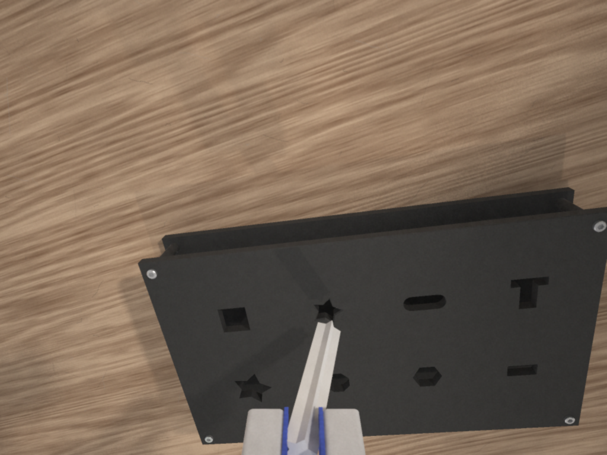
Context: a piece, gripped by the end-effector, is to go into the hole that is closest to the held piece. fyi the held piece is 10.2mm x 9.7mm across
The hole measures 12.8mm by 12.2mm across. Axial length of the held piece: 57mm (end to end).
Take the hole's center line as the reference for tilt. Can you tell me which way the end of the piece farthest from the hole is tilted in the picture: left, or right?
Left
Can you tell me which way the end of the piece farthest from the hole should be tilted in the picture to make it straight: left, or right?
Right
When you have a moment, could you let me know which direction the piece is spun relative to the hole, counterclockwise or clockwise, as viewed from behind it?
Clockwise
